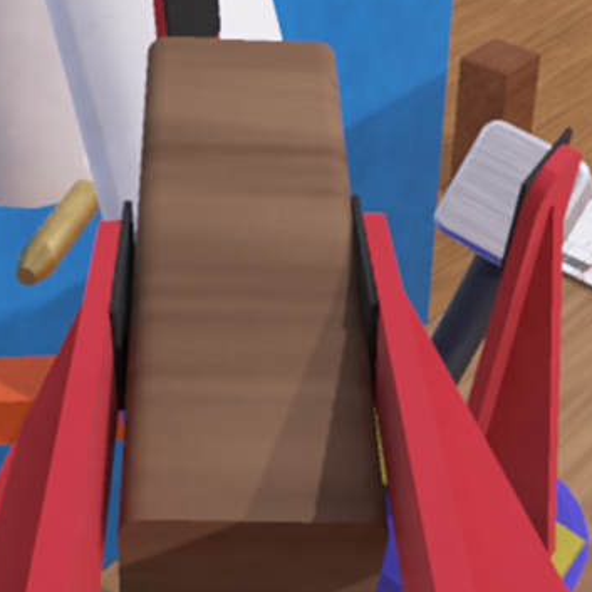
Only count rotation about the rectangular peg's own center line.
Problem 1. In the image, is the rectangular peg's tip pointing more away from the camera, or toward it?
away
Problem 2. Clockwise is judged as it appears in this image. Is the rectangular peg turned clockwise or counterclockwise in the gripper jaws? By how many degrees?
clockwise, 4°
